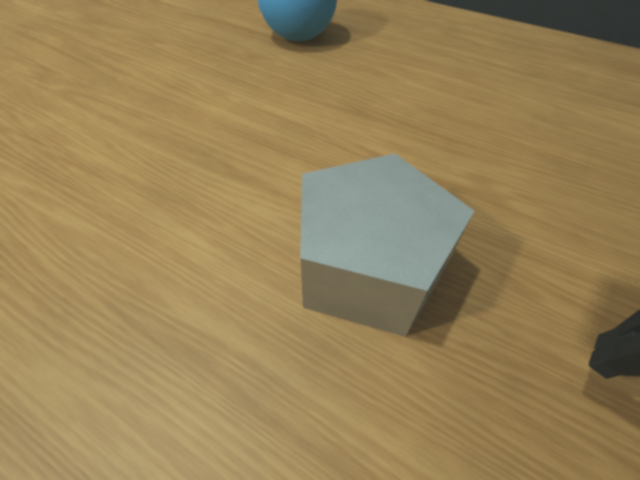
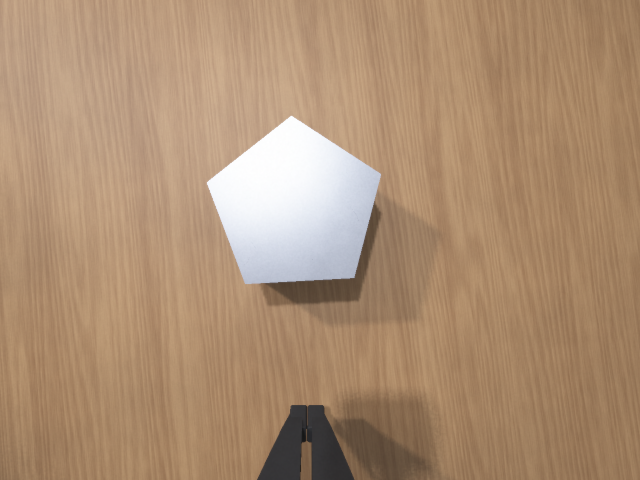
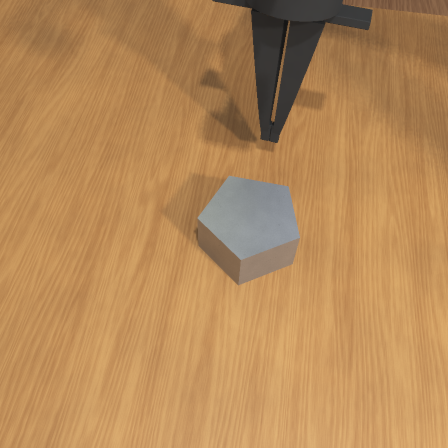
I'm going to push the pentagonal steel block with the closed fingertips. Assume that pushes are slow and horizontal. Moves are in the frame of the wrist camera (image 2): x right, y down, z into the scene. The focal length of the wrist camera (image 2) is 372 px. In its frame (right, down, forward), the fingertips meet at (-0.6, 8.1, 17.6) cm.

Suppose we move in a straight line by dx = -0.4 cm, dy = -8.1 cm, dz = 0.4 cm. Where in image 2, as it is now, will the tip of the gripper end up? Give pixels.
(298, 240)

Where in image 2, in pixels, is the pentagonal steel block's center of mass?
(297, 211)

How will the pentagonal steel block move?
It slides along with almost no turn.

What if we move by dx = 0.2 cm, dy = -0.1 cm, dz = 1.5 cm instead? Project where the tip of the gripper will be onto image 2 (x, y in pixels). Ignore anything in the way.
(312, 396)
